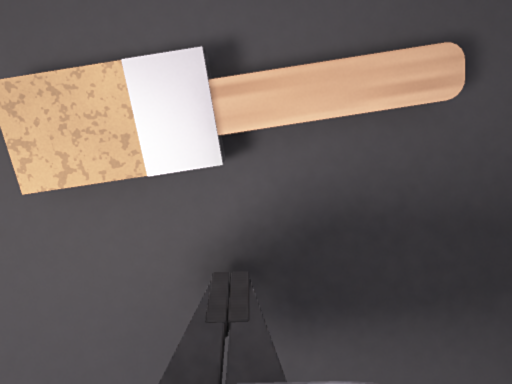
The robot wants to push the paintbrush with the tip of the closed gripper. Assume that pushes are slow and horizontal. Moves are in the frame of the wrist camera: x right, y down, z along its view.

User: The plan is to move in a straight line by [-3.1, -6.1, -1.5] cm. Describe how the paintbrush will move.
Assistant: It slides, and turns clockwise by about 15° (seen from above).

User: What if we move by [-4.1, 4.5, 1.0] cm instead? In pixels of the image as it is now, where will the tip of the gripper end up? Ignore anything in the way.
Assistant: [135, 380]

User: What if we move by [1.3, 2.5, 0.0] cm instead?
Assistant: [264, 343]

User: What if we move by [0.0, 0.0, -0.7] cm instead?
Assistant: [229, 284]
